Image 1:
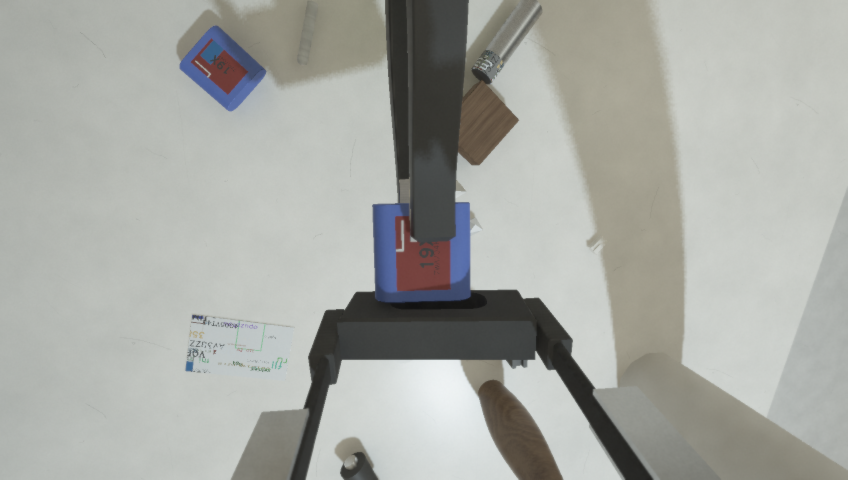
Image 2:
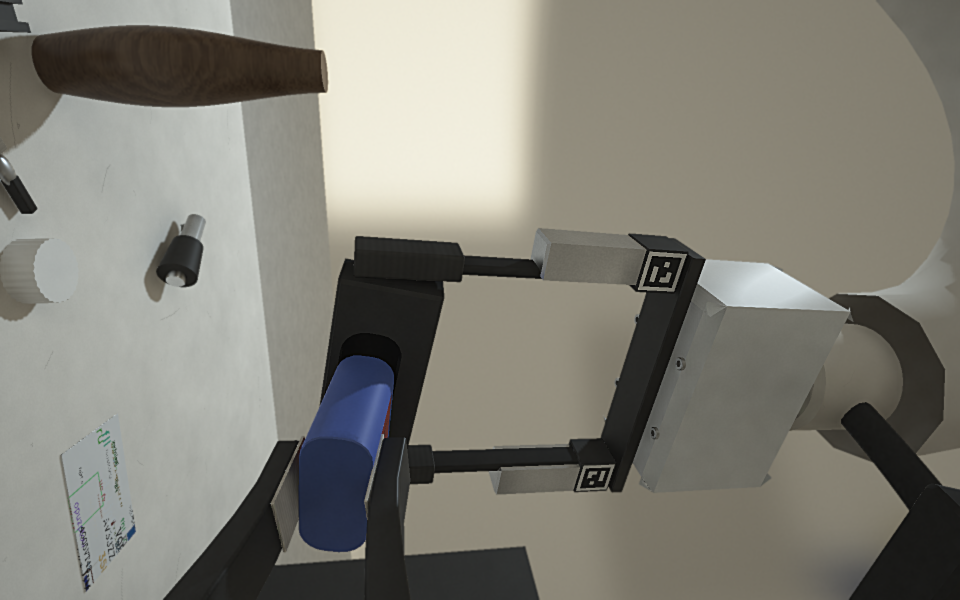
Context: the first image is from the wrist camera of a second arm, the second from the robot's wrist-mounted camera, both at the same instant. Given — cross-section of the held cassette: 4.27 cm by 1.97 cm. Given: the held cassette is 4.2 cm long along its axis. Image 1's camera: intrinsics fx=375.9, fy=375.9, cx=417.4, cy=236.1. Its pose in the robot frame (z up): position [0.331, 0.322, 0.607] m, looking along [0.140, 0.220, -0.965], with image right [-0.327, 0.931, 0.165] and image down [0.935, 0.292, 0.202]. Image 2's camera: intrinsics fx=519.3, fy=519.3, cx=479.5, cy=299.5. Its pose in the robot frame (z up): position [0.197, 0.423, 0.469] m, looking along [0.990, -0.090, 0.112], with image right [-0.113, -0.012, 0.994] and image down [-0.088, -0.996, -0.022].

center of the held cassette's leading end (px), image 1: [422, 295]
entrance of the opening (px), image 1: [438, 300]
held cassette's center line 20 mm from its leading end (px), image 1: [422, 252]
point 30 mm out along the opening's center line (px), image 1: [436, 235]
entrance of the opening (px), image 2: [364, 387]
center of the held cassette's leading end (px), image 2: [363, 407]
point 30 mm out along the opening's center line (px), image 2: [355, 446]
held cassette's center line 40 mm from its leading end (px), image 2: [335, 493]
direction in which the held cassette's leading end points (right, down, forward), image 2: [-0.01, -0.42, 0.91]
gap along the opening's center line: 2.5 mm
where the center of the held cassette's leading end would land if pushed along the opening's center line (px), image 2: [363, 403]
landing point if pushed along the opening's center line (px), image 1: [422, 301]
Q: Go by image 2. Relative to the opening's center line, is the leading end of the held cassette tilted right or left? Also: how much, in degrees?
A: right, 5°
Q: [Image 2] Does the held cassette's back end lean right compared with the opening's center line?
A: no
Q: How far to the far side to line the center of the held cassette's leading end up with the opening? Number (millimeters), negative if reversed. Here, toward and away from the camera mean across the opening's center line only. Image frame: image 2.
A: -7.0
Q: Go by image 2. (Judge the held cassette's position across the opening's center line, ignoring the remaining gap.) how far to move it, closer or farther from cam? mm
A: closer, 7.0 mm
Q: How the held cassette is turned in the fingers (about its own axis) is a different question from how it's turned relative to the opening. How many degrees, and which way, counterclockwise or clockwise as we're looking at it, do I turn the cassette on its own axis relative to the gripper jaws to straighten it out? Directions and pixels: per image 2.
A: 10 degrees counterclockwise
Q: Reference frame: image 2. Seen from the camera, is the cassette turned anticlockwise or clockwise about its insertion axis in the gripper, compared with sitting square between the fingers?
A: Clockwise
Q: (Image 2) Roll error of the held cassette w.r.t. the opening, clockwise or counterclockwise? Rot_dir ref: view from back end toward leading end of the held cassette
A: counterclockwise
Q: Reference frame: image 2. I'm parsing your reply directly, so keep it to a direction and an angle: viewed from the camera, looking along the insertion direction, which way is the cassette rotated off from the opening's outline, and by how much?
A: counterclockwise 5°
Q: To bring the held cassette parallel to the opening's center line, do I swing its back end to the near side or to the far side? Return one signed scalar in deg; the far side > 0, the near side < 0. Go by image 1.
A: -5
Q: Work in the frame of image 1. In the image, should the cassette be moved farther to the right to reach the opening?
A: Yes
